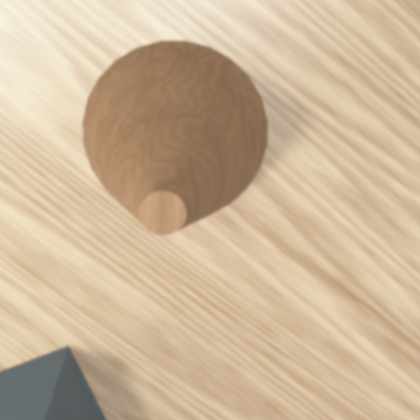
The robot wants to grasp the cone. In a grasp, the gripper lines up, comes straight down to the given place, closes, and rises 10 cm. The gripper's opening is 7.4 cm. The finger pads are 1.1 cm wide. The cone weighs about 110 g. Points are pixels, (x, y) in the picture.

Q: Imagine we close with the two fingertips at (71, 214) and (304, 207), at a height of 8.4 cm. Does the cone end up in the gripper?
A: Yes
